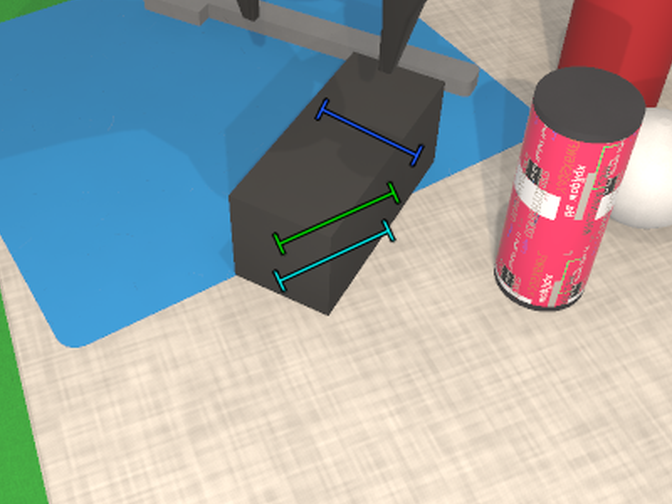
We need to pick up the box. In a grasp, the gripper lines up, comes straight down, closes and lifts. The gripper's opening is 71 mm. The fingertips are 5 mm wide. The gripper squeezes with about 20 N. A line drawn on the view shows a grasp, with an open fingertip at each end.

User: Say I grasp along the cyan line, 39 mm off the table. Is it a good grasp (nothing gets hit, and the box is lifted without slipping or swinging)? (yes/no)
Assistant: no
